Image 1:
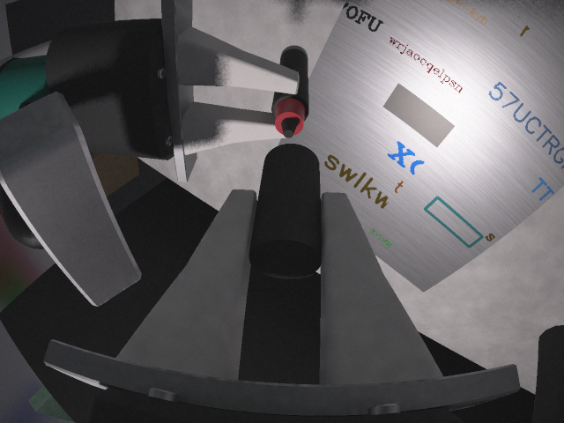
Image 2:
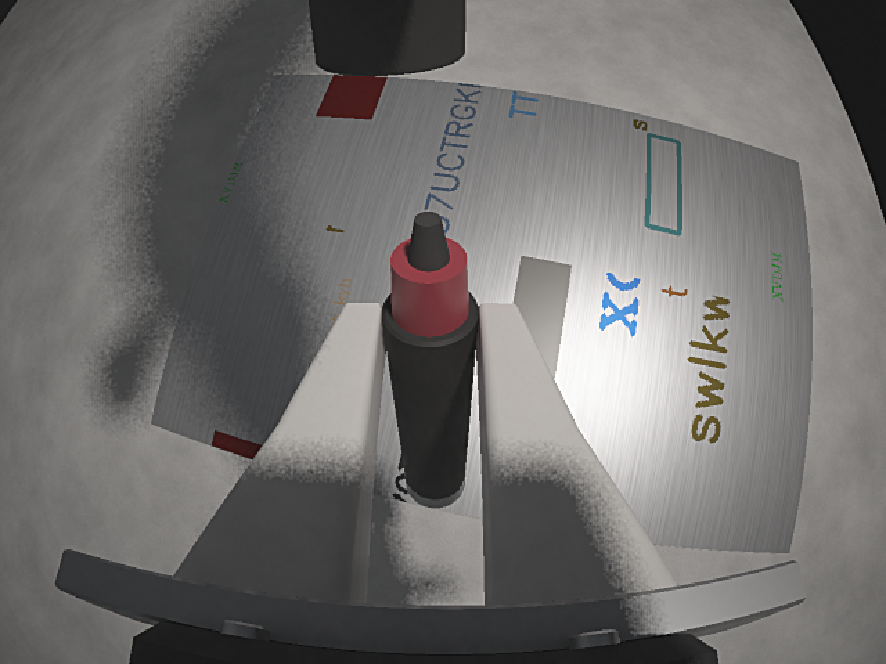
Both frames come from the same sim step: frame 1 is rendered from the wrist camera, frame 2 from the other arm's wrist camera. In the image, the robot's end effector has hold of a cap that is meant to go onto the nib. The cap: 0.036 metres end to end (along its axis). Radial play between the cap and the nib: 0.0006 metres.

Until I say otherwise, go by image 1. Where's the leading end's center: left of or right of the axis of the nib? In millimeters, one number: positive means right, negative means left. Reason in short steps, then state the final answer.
Leading end at (291, 165), nib at (288, 134)
Gap along the axis ≈ 23.7 mm
Pushed straight on, it lands at (293, 125)
Its miss has a component of 5.0 px right
Scale that way ≈ 2.6 px/mm
Offset = 5.0 / 2.6 = 1.9 mm
So: 1.9
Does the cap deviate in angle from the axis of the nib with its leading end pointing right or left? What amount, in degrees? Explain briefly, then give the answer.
Leading end at (291, 165)
30 mm back along its center line: (286, 241)
If it were straight, that would be at (287, 241)
The difference has a component of 0.7 px left
At about 3.91 px/mm, that's 0.7 / 3.91 = 0.2 mm
Its tail end leans asin(0.2 / 30) = 0° that way
So: 0°
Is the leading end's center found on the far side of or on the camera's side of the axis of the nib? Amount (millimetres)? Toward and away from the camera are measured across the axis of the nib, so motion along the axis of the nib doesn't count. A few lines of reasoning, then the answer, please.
Image 1: leading end at (291, 165), nib at (288, 134)
Image 2: leading end at (390, 55), nib at (427, 218)
Let g be the gap along the axis, d the offset away from image 1's camera, and s the offset to the right in image 1
s ≈ 1.9 mm
In image 1 it looks 10.0 mm out along the axis: 0.56 g + 0.83 d - 0.01 s = 10.0
In image 2 it looks 20.5 mm out along the axis: 0.82 g + 0.03 d + 0.56 s = 20.5
Solving: g = 23.8 mm, d = -4.0 mm
So: Camera's side, 4.0 mm
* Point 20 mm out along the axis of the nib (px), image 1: (285, 167)
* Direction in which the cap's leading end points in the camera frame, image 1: [0.07, -0.75, 0.66]
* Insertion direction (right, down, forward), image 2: [0.00, 0.67, 0.74]
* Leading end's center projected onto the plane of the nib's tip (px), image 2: (399, 213)
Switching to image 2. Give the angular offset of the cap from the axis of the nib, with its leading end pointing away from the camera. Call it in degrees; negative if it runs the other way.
0
